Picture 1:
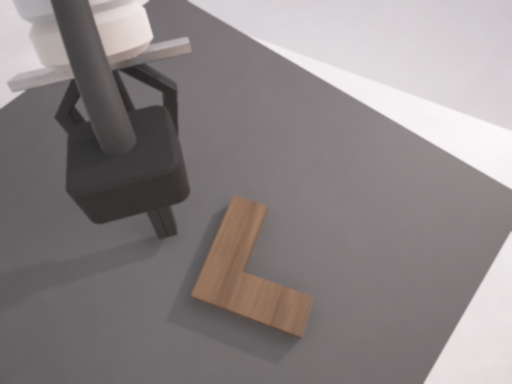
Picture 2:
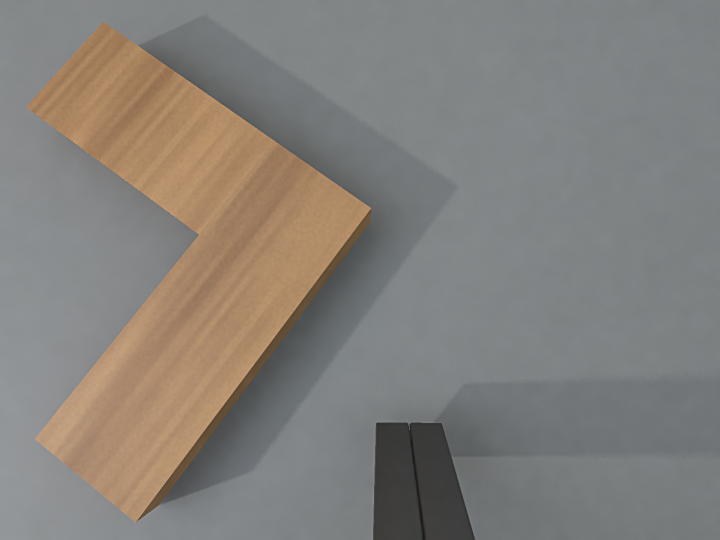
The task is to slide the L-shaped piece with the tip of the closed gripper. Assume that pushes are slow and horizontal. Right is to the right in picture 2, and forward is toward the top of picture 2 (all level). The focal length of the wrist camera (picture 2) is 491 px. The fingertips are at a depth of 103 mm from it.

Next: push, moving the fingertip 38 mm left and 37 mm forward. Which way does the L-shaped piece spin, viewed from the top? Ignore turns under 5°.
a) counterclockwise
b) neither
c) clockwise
b
